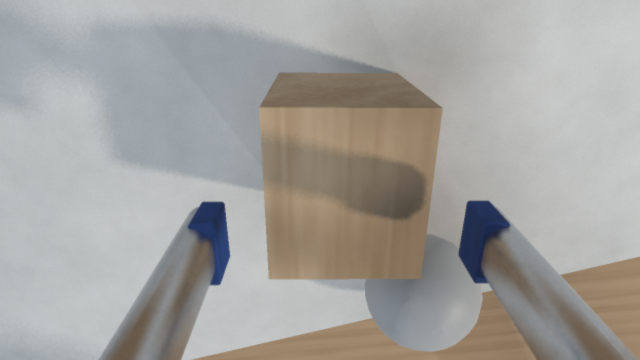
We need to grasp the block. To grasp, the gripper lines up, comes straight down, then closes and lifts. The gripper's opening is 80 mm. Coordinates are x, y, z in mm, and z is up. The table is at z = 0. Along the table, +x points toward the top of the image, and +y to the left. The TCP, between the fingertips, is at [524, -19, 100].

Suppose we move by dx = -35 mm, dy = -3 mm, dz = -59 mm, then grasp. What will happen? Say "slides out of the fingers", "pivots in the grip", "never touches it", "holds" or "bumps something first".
holds
